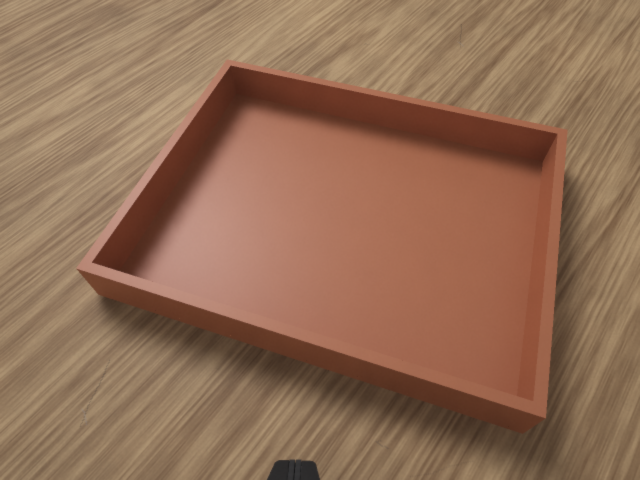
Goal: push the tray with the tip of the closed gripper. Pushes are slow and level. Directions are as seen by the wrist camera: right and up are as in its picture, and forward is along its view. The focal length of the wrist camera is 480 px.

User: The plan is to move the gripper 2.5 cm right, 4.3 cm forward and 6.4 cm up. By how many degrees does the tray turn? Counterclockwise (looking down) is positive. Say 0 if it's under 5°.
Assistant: 11

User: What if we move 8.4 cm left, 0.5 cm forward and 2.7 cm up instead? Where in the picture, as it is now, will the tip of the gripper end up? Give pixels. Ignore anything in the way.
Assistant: (26, 372)

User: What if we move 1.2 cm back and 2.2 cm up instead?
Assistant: (293, 408)
